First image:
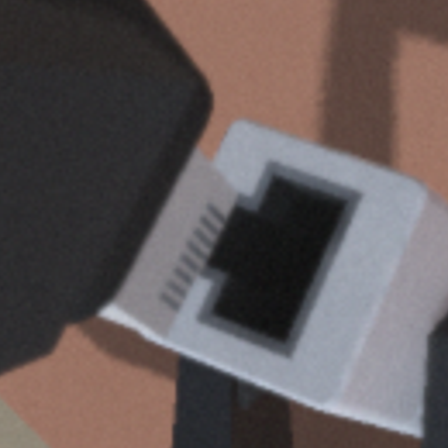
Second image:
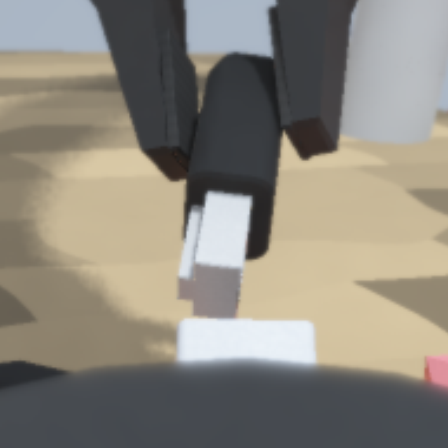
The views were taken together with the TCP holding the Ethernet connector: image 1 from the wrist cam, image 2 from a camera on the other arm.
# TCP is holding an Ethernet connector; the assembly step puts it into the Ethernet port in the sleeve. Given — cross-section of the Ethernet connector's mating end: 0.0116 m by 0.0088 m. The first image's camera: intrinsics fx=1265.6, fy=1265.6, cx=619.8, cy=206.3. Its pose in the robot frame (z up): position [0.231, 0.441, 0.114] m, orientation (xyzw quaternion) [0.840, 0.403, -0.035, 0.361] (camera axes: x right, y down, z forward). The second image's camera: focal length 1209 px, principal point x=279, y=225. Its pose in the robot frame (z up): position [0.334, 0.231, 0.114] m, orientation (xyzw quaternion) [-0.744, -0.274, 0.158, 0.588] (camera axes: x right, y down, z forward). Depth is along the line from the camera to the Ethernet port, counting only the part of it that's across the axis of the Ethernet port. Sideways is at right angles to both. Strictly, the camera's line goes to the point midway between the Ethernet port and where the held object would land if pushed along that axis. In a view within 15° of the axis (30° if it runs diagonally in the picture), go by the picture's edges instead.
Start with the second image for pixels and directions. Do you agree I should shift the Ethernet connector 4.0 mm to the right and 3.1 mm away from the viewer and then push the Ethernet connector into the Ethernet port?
No. Swing the Ethernet connector's rear end 6° to the left and 8° toward the viewer, pivoting on its tip. Then make that move, and guide it straight in.
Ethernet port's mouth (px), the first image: x=279, y=257
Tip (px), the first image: x=163, y=252
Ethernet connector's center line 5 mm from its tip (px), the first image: x=136, y=228
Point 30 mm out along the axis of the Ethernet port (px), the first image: x=38, y=134
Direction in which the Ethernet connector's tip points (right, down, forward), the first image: [0.03, 0.35, 0.94]
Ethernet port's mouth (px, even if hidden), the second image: x=243, y=355
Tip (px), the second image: x=215, y=293
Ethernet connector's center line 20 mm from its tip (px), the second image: x=231, y=197
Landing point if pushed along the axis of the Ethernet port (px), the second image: x=215, y=343
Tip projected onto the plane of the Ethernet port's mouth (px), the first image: x=220, y=276

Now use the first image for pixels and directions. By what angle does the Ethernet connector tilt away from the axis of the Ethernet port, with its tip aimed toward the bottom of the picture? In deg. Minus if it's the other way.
+8
